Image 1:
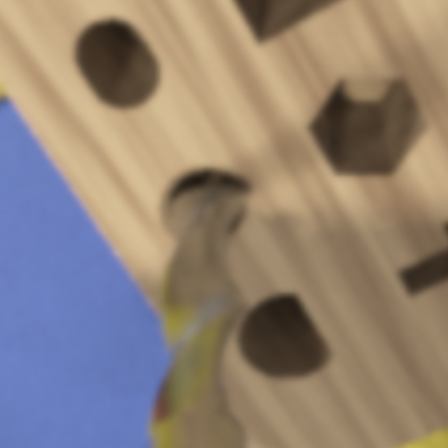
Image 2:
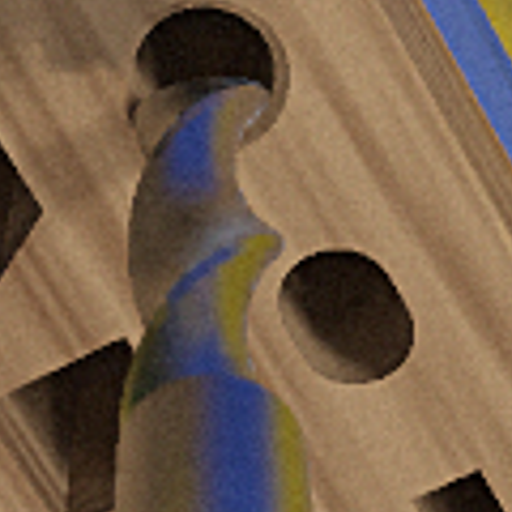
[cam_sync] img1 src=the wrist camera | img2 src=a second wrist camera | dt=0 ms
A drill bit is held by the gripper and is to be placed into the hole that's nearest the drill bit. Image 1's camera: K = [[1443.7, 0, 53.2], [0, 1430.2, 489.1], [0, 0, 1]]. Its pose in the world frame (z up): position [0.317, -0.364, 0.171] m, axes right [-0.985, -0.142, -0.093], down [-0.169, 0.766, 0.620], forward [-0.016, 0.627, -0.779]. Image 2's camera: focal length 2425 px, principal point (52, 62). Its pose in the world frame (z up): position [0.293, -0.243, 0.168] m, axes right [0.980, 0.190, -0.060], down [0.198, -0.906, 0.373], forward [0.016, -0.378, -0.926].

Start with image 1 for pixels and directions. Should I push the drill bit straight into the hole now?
Not yet. Shift the drill bit 1.3 mm away from the camera. Then slide it straight in.
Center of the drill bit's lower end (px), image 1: (209, 202)
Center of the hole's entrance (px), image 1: (208, 208)
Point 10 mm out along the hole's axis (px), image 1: (207, 256)
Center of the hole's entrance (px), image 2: (203, 78)
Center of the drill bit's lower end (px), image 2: (201, 107)
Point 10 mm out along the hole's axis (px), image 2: (203, 147)
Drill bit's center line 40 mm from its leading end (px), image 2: (211, 447)
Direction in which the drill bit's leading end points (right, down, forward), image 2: [0.05, -0.35, 0.94]
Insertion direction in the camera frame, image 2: [0.06, -0.37, 0.93]
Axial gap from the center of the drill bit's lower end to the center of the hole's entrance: 1.2 mm
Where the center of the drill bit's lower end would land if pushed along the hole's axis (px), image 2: (202, 99)
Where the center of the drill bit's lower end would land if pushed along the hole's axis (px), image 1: (209, 197)
